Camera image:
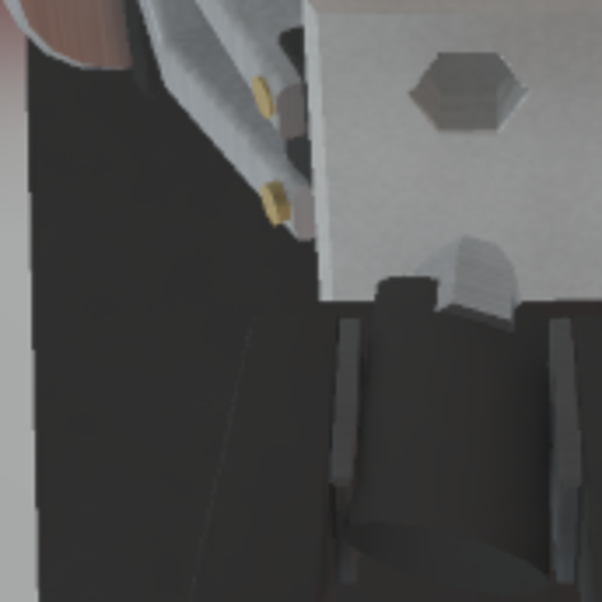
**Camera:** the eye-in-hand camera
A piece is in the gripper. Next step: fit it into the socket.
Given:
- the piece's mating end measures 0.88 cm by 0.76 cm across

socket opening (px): (469, 94)
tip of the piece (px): (470, 258)
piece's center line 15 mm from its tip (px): (457, 423)
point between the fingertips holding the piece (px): (455, 367)
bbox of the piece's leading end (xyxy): [438, 235, 501, 280]
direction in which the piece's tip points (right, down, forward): [0.08, -0.57, 0.82]
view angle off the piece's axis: 48 deg
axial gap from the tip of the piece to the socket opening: 9.4 mm
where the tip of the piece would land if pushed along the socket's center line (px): (468, 172)
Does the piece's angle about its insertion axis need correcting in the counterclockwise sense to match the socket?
Yes.
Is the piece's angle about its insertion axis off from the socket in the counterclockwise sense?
No.
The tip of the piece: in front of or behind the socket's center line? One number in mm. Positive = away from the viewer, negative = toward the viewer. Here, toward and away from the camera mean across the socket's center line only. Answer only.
8.1
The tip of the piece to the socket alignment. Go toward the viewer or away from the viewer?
toward
